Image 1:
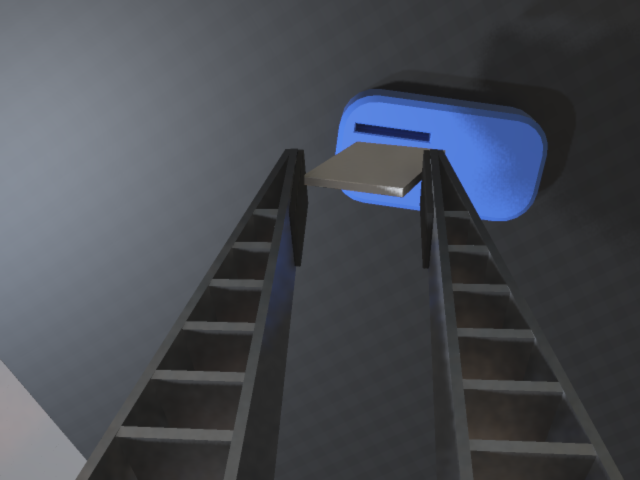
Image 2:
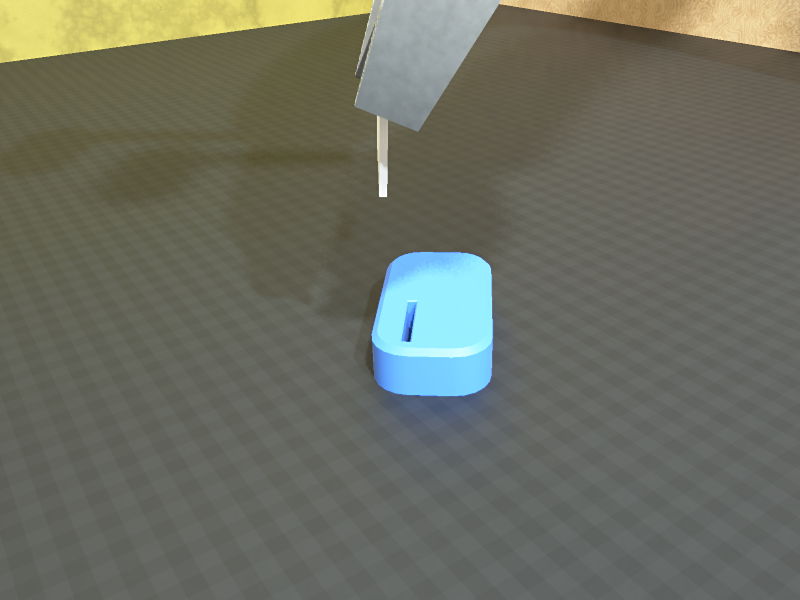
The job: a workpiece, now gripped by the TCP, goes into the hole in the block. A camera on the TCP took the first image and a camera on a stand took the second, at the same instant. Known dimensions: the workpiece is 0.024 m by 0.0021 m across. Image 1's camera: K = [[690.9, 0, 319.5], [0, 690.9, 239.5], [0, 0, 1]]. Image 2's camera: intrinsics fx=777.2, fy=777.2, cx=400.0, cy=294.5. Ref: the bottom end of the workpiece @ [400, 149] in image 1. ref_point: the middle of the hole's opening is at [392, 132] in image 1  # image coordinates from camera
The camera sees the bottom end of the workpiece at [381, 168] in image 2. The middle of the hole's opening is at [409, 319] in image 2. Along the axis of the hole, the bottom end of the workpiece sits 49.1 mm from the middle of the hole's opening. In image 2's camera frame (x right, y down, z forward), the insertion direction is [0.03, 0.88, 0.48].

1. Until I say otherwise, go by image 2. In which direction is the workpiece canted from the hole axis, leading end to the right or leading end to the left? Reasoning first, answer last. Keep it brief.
Leading end at [381, 168]
10 mm back along its center line: [381, 140]
If it were straight, that would be at [380, 133]
The difference has a component of 1.7 px to the right
At about 3.66 px/mm, that's 1.7 / 3.66 = 0.5 mm
Its rear end leans asin(0.5 / 10) = 3° that way, so its leading end points to the left
Final answer: Left

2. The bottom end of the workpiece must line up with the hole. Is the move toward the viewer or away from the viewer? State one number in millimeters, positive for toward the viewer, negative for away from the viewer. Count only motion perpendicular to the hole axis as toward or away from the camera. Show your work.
Image 2: leading end at [381, 168], hole at [409, 319]
Image 1: leading end at [400, 149], hole at [392, 132]
Let g be the gap along the axis, d the offset away from image 2's camera, and s the offset to the right in image 2
s ≈ -6.3 mm
In image 2 it looks 42.8 mm out along the axis: 0.86 g + 0.5 d + 0.01 s = 42.8
In image 1 it looks 1.6 mm across the axis (right is positive): 0.99 d - 0.11 s = 1.6
Solving: g = 49.3 mm, d = 0.9 mm
Final answer: 0.9

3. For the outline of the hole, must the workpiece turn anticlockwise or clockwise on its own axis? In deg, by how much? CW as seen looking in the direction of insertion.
Clockwise, 8°

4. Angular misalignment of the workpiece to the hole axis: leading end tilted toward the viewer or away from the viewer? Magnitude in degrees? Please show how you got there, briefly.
If it were straight, the workpiece would be seen about 71° from end-on
It's seen about 50° from end-on
Its rear end leans 71 - 50 = 21° toward the viewer, so its leading end points away from the viewer
Final answer: Away, 21°
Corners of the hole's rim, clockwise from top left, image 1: [356, 123], [431, 133], [429, 142], [355, 131]
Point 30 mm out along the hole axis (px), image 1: [394, 155]
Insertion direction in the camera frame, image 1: [0.08, -0.36, 0.93]
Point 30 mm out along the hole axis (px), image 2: [406, 231]
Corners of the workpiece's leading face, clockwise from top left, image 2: [376, 141], [384, 141], [387, 197], [379, 197]
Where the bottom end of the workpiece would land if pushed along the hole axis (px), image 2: [388, 319]
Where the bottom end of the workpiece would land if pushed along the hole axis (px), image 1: [396, 113]
